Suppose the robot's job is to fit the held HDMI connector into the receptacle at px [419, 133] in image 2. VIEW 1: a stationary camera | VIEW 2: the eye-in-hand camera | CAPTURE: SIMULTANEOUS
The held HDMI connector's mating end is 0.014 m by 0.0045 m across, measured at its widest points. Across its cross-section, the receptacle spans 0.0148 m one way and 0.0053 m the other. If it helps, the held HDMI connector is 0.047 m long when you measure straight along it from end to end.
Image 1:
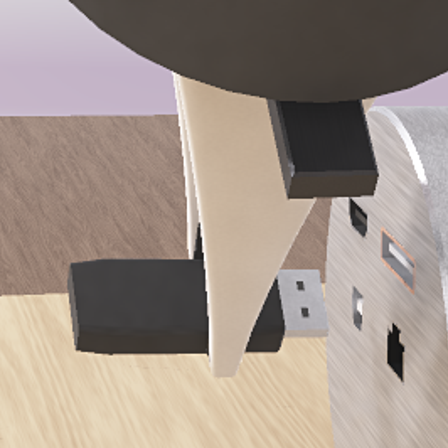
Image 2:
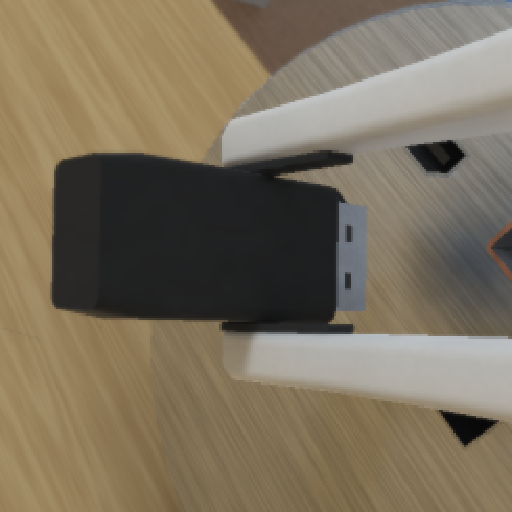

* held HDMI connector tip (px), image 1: (322, 305)
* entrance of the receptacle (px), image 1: (358, 218)
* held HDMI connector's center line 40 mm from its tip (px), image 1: (113, 306)
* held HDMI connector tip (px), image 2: (353, 259)
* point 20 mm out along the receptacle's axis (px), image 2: (327, 113)
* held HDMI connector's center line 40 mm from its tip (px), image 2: (130, 238)
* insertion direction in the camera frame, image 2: [0.81, 0.01, 0.59]
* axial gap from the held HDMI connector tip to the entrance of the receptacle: 10 mm
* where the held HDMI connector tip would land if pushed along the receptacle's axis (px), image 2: (395, 262)
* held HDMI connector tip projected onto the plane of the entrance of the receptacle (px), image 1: (371, 303)

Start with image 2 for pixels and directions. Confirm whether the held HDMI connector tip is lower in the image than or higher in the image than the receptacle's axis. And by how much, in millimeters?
lower, 18 mm

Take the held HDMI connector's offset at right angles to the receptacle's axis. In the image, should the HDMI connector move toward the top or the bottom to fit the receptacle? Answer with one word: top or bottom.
top

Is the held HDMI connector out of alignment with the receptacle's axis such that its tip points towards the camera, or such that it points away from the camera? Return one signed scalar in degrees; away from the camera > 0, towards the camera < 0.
1

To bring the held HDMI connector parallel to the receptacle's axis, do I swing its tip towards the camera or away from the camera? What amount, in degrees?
towards, 1°

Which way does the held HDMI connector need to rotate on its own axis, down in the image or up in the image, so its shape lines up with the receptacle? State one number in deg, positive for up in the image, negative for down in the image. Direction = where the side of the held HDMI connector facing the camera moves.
40

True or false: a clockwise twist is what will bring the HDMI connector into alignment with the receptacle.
False

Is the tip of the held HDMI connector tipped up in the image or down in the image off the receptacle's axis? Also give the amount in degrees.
down, 1°

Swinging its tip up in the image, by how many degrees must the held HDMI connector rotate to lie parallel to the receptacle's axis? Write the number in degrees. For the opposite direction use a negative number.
1
